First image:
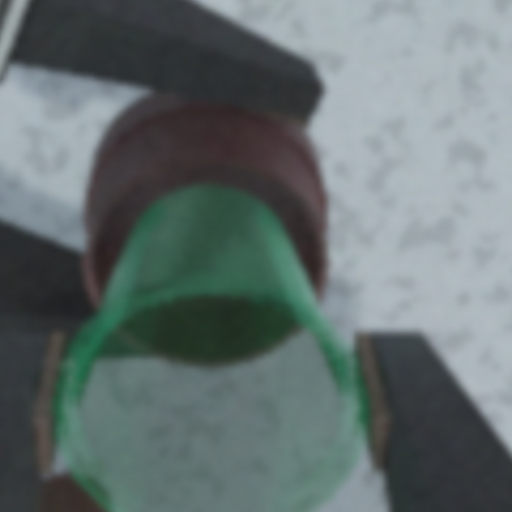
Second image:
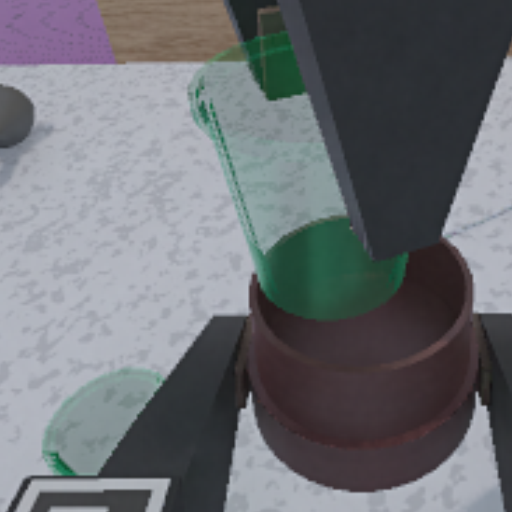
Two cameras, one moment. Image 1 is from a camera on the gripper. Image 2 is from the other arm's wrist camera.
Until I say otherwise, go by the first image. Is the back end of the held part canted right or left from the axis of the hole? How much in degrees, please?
Left, 0.1 degrees
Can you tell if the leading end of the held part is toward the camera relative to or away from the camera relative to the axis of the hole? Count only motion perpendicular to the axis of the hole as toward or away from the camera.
Toward
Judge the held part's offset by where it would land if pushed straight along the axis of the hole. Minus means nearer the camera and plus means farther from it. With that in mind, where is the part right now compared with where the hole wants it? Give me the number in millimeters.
-5 mm
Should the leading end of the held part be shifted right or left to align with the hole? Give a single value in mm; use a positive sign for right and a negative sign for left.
0
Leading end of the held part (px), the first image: (208, 257)
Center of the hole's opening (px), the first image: (206, 266)
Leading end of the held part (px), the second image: (331, 265)
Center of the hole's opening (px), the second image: (361, 281)
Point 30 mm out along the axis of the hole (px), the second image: (356, 120)
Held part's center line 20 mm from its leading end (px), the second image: (326, 157)
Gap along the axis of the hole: 5 mm
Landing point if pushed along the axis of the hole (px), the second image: (333, 289)
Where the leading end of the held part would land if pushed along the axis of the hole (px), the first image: (208, 238)
